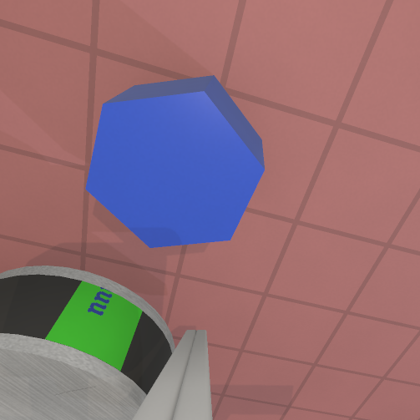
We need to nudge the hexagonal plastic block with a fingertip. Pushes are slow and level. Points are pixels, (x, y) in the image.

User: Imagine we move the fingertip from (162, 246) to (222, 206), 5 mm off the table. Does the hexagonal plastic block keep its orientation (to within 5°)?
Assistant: No.
